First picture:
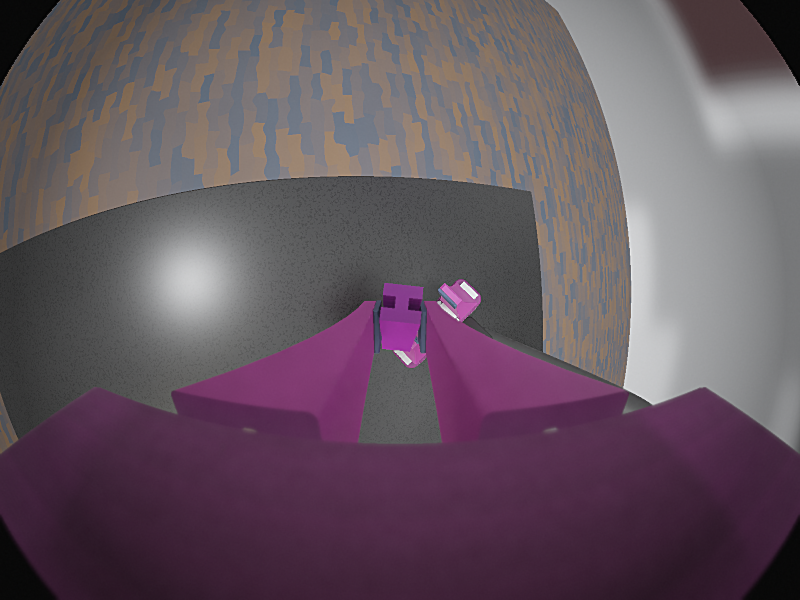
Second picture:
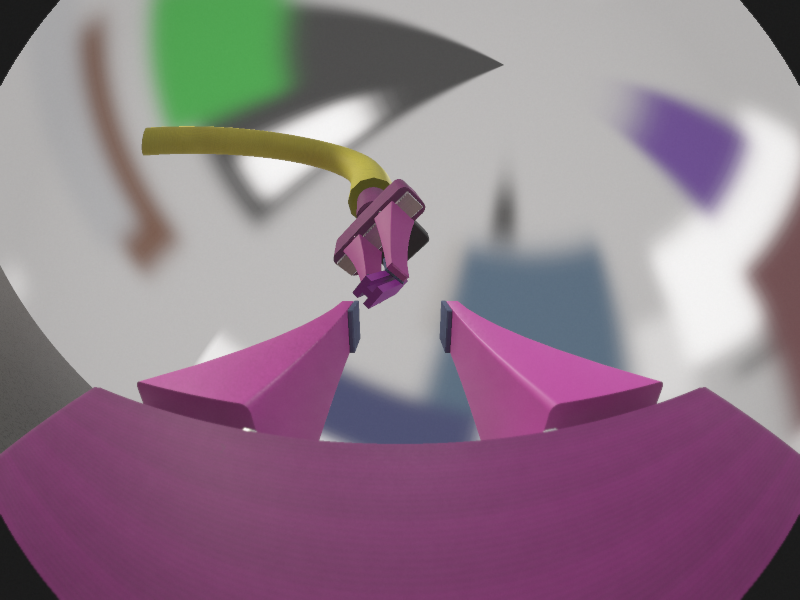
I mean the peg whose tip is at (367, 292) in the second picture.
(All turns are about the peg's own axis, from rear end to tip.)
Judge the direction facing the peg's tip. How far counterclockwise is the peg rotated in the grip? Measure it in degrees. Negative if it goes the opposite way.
6

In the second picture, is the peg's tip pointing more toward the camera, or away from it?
Toward

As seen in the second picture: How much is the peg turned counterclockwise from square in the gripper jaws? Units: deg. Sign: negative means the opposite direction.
6
